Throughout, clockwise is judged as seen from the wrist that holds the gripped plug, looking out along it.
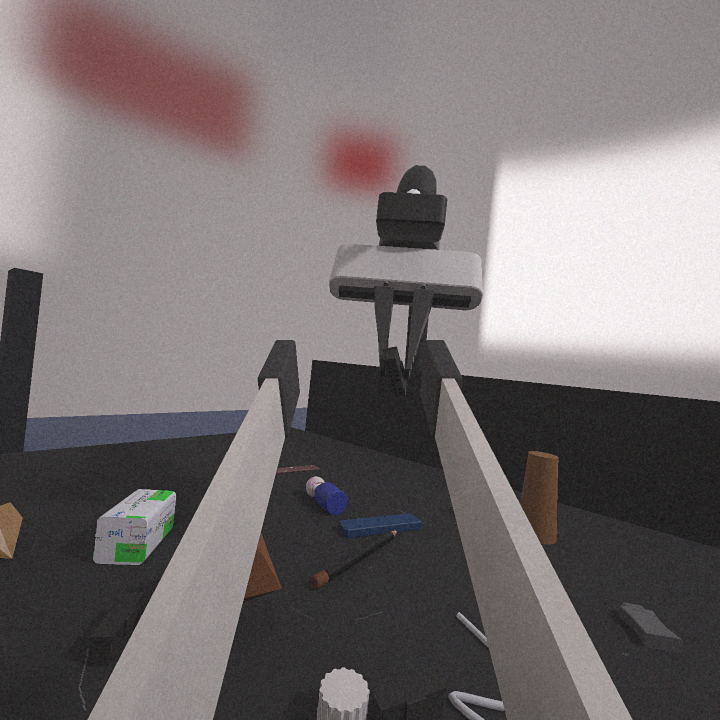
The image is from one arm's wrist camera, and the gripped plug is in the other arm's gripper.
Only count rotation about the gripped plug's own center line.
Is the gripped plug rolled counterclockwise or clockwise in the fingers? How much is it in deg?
18 deg clockwise

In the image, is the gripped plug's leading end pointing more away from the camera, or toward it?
toward
